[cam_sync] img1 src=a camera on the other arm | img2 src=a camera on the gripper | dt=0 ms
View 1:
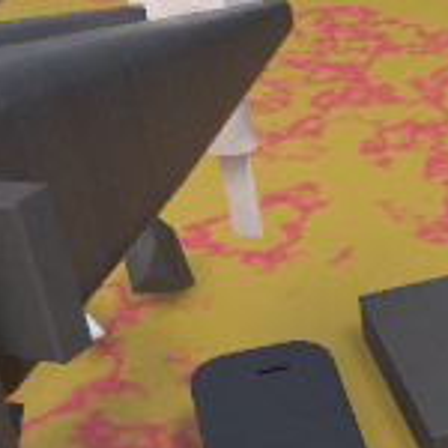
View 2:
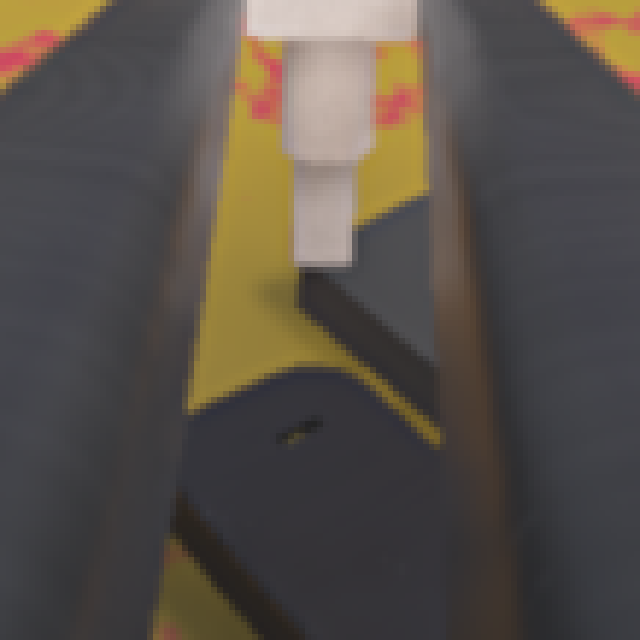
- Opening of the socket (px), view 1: (273, 369)
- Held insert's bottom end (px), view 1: (248, 234)
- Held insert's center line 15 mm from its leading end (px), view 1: (232, 148)
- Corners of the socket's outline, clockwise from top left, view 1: (256, 371), (289, 364), (290, 368), (257, 375)
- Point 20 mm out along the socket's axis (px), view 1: (256, 276)
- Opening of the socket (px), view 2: (299, 430)
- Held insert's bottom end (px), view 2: (321, 261)
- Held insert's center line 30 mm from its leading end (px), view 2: (331, 13)
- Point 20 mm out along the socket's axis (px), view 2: (319, 317)
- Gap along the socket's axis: 27.6 mm
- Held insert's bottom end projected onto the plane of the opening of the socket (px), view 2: (293, 424)
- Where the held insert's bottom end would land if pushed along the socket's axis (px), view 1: (273, 366)

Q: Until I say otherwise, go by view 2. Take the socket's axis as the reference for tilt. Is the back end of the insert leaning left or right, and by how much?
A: Left, 5.0°

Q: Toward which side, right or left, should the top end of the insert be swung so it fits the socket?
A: right

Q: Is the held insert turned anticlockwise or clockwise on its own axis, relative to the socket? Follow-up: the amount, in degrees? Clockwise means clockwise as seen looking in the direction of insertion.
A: Hard to tell from this view: somewhere between 53.0 degrees clockwise and 24.0 degrees clockwise. A closer look or another angle would help.

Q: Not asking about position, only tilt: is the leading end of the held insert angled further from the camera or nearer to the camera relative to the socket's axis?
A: Nearer

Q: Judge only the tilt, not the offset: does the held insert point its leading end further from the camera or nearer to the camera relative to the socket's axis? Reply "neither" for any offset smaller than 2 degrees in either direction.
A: Nearer

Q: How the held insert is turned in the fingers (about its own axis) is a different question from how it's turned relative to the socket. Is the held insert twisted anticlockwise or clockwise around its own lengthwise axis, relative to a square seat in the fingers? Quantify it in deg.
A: Can't tell exactly from this view: somewhere between 13.0 degrees clockwise and 16.0 degrees anticlockwise. A closer look or another angle would help.

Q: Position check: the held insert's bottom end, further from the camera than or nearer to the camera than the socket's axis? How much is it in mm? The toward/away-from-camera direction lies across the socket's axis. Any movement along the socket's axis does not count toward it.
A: Further, 0.9 mm
